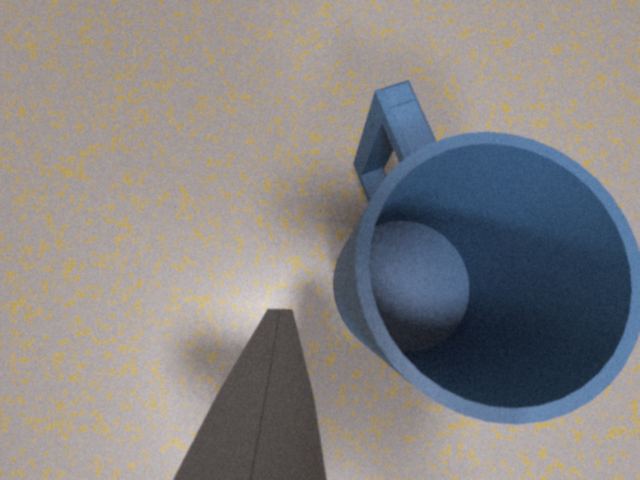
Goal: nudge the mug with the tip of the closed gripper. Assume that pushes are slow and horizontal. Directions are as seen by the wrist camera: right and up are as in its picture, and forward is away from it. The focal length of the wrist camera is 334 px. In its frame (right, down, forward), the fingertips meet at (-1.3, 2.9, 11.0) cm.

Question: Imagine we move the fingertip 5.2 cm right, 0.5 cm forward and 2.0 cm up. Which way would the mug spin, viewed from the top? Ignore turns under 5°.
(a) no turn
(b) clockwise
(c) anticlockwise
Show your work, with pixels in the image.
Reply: The push goes from (280, 326) to (433, 264).
In the image, it goes mostly right.
The center of mass is at (423, 265). Projected to the push's height, it's at (444, 258).
The push's line passes through the center of mass.
Pushing right, through the center of mass, slides it with almost no turn.
Answer: a

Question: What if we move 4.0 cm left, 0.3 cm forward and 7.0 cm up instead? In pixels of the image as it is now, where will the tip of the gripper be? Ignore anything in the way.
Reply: (164, 119)

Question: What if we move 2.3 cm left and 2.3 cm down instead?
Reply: (210, 398)

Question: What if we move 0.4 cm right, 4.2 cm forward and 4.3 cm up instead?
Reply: (300, 208)

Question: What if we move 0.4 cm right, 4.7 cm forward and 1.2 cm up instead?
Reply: (300, 275)

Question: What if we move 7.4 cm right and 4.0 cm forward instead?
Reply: (455, 303)

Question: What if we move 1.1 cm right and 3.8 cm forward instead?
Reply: (315, 304)

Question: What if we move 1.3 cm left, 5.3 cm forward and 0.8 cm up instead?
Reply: (266, 283)

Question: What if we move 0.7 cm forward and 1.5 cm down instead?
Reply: (283, 364)
